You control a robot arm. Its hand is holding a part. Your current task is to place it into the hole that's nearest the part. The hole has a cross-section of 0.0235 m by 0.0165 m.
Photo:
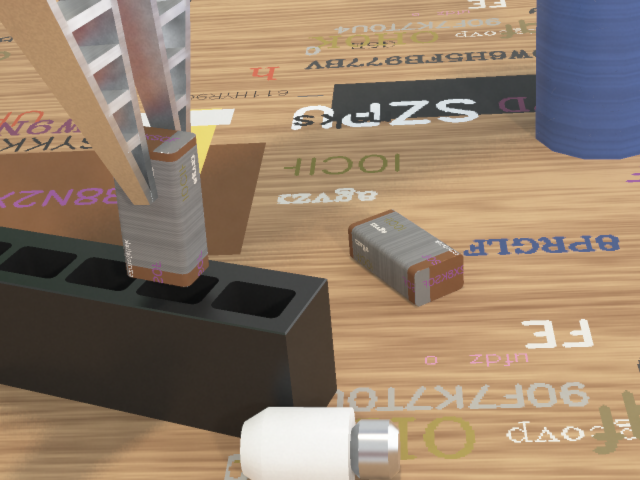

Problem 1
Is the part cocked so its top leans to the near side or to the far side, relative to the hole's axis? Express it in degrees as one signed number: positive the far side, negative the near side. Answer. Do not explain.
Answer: 1
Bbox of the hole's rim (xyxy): [132, 267, 221, 305]
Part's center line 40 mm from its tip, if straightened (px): [149, 156]

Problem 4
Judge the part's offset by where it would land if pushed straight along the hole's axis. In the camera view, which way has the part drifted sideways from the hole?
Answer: To the left

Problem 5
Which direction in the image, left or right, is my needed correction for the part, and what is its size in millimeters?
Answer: Right, 2.0 mm
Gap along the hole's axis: 0.0064 m
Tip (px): [168, 270]
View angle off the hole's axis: 59 deg
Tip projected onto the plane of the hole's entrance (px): [171, 287]

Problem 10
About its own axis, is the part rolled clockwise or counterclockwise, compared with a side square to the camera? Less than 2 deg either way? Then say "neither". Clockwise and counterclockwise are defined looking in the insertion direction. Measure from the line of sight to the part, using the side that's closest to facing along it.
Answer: Clockwise
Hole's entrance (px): [177, 286]
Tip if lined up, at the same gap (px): [174, 269]
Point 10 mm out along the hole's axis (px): [173, 259]

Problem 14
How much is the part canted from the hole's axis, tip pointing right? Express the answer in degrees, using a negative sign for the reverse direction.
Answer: -2
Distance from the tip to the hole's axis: 0.0020 m
